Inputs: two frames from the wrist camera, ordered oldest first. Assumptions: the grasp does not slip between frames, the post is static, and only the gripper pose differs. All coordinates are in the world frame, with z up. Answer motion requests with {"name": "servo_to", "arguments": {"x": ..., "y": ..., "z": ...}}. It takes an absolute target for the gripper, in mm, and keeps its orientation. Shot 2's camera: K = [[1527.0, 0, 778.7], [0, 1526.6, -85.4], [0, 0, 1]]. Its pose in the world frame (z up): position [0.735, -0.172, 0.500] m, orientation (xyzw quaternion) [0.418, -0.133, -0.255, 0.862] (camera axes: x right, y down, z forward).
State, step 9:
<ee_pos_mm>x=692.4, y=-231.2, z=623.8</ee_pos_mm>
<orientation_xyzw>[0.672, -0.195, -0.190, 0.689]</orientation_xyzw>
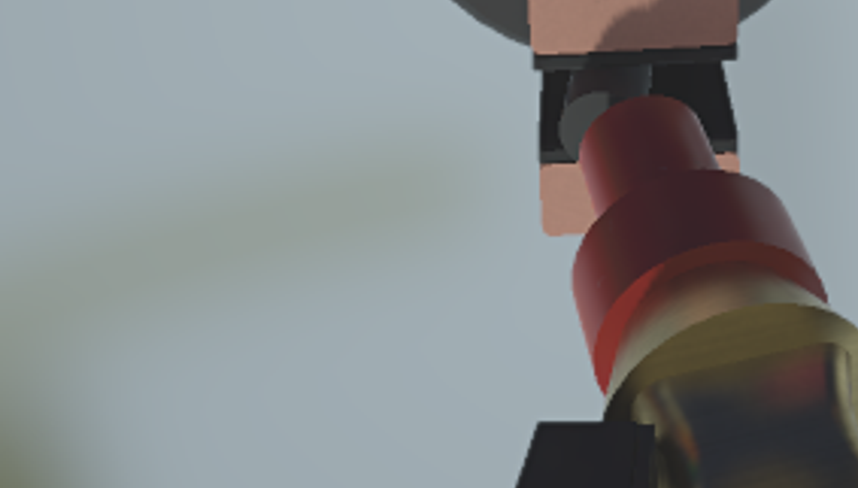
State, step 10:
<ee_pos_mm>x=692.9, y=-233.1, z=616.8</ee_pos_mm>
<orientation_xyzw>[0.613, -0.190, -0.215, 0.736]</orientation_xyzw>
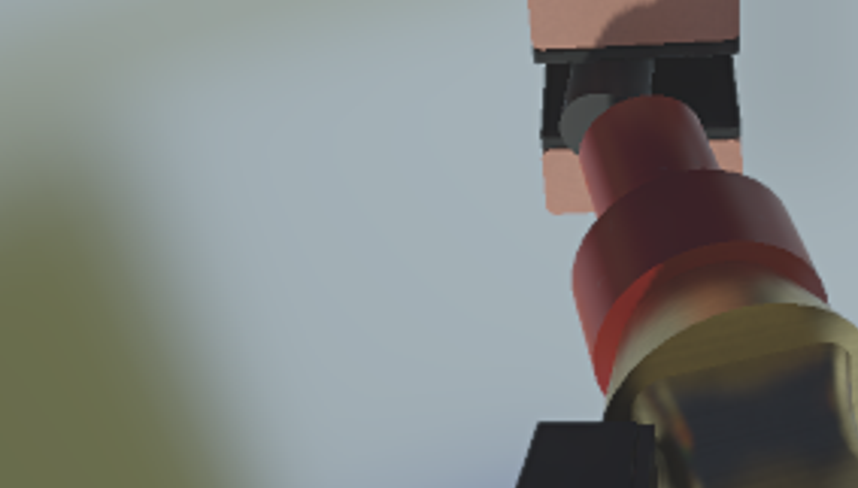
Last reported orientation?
[0.613, -0.190, -0.215, 0.736]
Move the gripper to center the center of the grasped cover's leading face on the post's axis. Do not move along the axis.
{"name": "servo_to", "arguments": {"x": 689.0, "y": -230.7, "z": 615.8}}
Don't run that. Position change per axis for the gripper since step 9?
x=0.5, y=-1.9, z=-7.0
